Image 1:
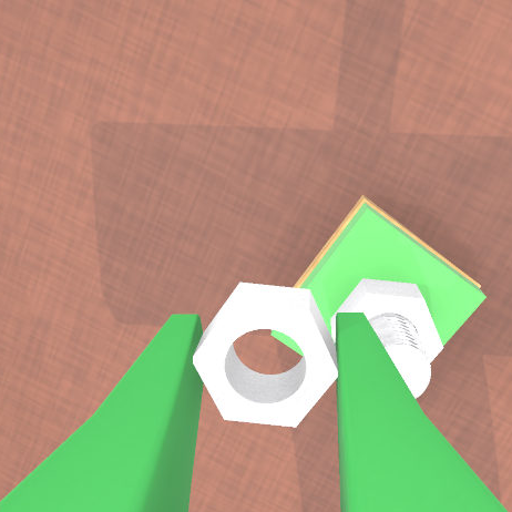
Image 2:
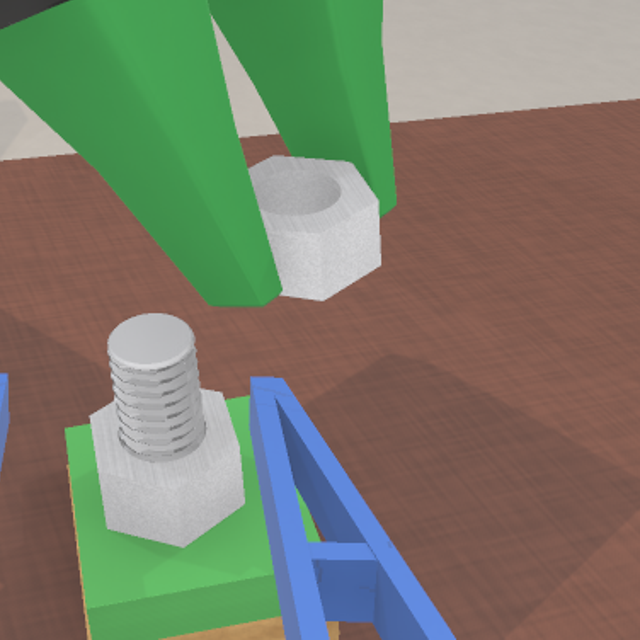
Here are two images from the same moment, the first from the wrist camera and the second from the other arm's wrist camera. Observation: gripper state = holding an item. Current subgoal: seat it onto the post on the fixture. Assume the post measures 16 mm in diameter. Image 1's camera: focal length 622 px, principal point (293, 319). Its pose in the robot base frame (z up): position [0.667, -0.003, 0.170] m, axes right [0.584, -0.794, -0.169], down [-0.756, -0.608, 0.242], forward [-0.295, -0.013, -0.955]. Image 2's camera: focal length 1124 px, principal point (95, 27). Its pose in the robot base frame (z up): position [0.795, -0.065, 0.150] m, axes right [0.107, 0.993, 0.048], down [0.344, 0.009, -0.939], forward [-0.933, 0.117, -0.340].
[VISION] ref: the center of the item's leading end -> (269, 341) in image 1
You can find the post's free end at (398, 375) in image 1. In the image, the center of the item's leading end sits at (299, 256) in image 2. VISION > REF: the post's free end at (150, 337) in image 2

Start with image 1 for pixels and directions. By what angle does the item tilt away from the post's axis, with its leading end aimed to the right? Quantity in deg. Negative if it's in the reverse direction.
0.1
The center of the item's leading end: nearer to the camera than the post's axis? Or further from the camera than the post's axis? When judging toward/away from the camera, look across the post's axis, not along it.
Nearer
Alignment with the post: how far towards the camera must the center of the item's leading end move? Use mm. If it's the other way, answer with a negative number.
-13.7
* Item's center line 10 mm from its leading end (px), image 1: (266, 359)
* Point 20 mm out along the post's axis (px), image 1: (410, 418)
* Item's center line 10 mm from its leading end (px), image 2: (296, 209)
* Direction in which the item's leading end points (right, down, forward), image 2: [0.13, 0.93, 0.35]
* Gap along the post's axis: 5.7 mm
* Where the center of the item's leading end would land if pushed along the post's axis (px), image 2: (301, 282)
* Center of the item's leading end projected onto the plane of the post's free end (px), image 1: (271, 331)
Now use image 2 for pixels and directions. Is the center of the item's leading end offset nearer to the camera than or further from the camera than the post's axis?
Further
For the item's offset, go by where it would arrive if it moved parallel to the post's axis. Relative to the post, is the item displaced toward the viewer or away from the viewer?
Away from the viewer
